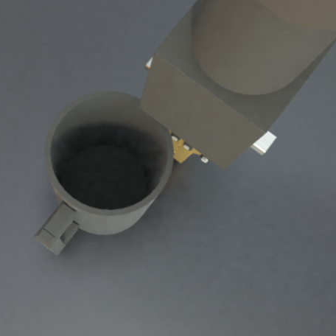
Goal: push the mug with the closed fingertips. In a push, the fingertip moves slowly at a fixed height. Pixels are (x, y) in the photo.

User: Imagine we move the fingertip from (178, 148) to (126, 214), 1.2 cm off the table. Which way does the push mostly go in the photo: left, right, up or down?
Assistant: down

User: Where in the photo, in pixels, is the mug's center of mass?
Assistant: (100, 181)

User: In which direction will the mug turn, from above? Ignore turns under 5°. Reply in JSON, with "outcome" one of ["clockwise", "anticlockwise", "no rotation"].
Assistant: {"outcome": "clockwise"}
